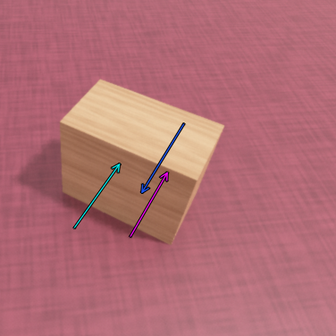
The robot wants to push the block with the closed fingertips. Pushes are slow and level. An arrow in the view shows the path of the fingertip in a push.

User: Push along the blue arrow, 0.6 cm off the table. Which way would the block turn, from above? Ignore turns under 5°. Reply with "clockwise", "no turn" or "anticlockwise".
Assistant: clockwise
